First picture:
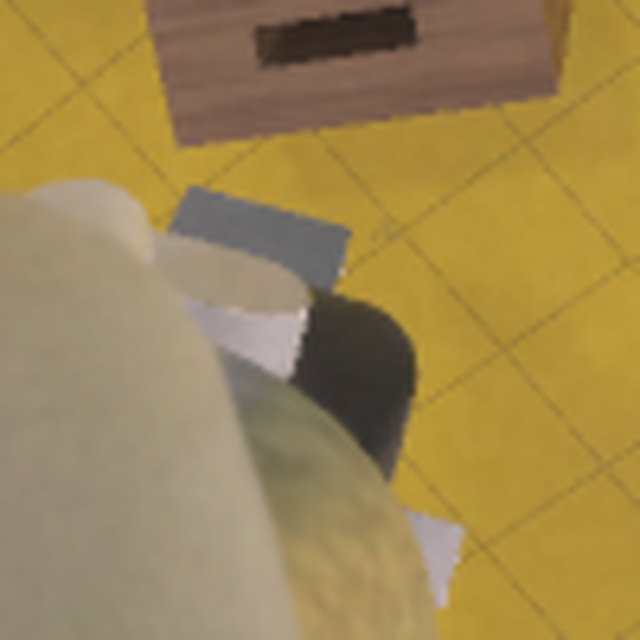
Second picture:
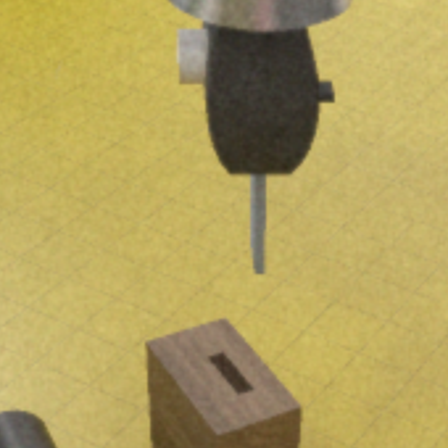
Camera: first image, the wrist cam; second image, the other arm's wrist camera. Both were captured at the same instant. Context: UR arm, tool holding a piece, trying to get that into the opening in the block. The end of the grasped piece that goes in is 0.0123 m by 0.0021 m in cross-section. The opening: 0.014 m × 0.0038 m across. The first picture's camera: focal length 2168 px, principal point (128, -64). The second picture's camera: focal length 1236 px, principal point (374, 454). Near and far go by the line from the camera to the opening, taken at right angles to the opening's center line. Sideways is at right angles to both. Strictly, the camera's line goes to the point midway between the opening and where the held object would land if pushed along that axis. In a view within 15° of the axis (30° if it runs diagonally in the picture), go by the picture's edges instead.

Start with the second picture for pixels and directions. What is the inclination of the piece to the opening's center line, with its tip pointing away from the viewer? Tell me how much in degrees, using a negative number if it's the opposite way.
-1
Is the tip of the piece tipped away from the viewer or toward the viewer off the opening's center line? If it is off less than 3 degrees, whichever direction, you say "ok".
ok
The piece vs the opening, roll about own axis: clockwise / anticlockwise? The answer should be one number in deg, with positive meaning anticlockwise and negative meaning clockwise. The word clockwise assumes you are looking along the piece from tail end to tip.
-24
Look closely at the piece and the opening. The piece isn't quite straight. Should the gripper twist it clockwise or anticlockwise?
anticlockwise
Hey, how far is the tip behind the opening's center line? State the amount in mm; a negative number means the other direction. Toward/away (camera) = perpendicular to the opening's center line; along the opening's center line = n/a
1
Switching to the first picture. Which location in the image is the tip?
(268, 218)
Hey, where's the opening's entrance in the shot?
(334, 36)
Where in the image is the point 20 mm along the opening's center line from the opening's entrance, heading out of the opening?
(297, 114)
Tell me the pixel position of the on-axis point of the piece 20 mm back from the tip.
(221, 333)
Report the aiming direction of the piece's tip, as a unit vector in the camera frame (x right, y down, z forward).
[0.21, -0.25, 0.95]
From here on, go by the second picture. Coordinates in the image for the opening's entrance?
(230, 373)
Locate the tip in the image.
(257, 256)
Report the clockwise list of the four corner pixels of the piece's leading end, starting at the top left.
(250, 240), (260, 240), (264, 273), (254, 273)
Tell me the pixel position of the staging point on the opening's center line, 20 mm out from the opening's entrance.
(231, 295)
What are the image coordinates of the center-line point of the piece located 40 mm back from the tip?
(258, 61)
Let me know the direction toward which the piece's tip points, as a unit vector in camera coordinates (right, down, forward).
[-0.07, 0.74, 0.67]
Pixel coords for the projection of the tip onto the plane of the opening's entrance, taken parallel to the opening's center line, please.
(254, 371)
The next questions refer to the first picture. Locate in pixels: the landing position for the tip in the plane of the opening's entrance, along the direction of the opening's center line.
(326, 92)
